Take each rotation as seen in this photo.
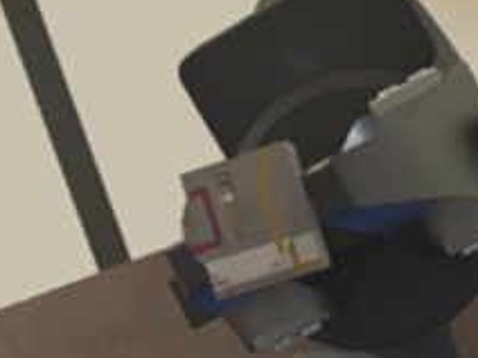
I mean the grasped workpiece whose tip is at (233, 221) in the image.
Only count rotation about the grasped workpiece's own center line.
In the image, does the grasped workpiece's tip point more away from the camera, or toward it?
toward
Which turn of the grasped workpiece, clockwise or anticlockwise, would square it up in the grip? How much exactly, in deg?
11 degrees anticlockwise
